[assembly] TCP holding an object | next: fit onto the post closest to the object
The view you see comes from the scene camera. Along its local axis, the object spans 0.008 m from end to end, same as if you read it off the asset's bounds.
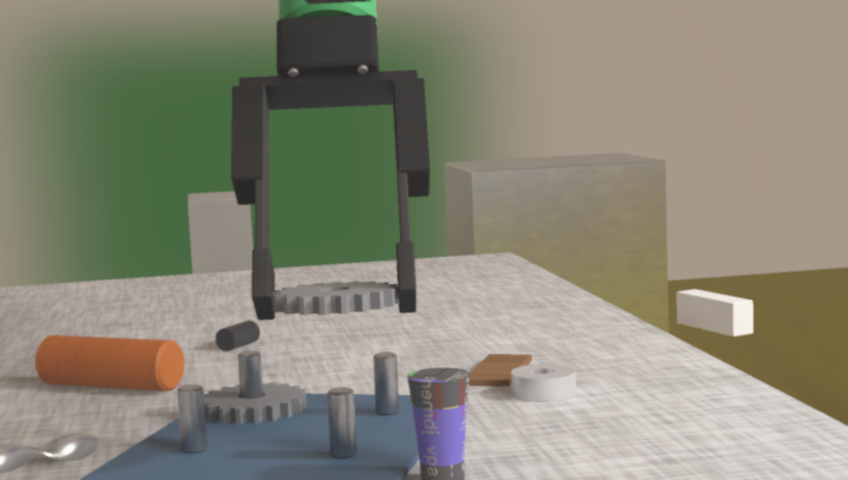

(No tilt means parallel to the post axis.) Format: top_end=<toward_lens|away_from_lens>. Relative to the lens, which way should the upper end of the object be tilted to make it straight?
top_end=toward_lens
